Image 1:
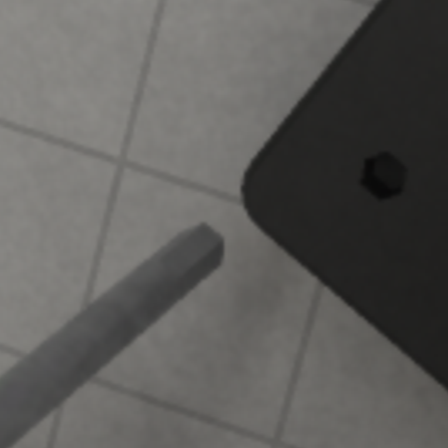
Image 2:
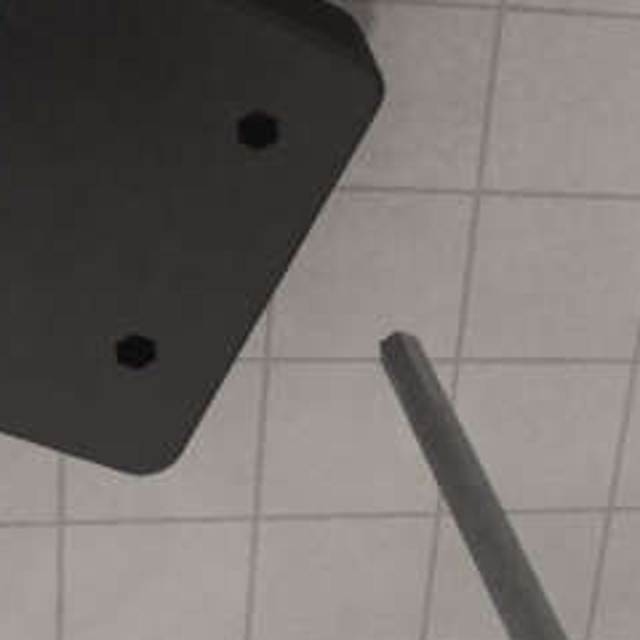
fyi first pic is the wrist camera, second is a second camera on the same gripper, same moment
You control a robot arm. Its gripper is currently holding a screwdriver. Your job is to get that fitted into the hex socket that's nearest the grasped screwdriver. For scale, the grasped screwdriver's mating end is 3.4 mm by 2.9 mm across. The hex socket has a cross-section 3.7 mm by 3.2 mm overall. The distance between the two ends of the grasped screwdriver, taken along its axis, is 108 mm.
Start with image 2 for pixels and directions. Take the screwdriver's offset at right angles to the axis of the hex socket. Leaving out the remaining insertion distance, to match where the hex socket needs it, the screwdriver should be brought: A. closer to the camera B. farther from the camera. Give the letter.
A

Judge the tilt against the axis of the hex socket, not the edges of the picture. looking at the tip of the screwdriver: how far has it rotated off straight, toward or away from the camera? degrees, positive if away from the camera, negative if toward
+2.0°

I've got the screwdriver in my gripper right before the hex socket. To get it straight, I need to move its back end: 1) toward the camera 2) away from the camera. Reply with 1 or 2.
2

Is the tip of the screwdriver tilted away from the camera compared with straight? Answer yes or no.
yes

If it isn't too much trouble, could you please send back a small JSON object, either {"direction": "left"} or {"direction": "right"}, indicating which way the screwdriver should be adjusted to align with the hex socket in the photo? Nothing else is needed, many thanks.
{"direction": "left"}

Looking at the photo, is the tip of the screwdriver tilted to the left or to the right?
To the left.

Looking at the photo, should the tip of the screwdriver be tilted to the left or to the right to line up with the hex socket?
To the right.
